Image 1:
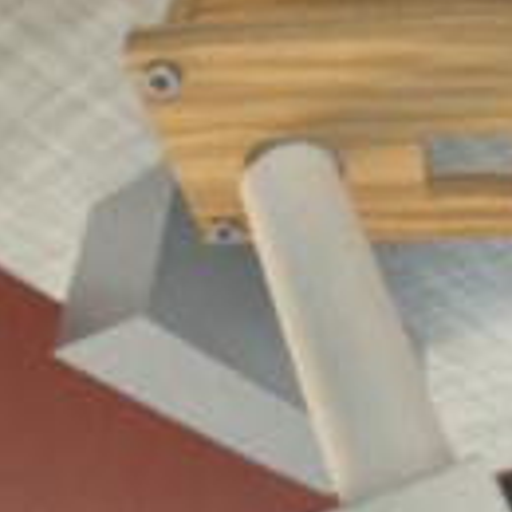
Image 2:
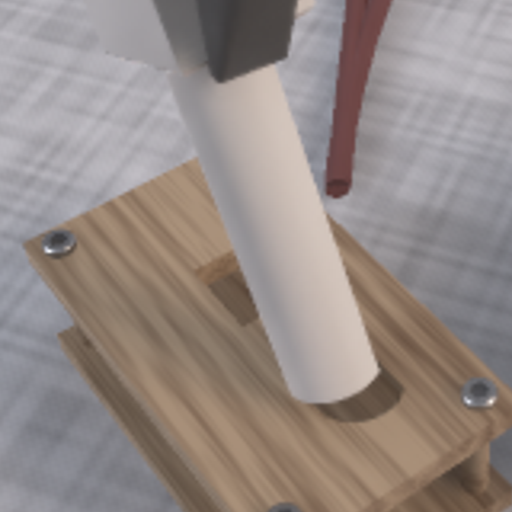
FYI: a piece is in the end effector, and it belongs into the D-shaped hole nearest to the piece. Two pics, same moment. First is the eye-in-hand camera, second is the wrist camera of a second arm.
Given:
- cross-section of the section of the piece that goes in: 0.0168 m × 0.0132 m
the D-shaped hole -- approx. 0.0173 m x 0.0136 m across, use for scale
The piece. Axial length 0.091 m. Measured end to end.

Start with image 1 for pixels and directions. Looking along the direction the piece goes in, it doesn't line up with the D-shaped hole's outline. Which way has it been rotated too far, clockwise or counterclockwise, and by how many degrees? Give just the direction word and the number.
counterclockwise 5
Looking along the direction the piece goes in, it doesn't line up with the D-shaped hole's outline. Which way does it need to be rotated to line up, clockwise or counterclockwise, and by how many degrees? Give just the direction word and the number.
clockwise 5
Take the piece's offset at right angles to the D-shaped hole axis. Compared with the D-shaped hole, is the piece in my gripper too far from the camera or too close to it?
It's too close to the camera.
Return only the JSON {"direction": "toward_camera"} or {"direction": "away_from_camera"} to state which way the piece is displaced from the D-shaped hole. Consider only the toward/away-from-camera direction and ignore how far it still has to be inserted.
{"direction": "toward_camera"}
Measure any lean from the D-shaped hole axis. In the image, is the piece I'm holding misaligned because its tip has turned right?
No
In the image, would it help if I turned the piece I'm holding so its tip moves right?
Yes
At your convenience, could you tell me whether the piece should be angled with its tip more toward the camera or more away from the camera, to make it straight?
Toward
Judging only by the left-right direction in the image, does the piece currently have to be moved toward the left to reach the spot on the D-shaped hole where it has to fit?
No
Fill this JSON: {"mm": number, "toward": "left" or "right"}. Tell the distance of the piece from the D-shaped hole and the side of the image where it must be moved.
{"mm": 1.1, "toward": "right"}
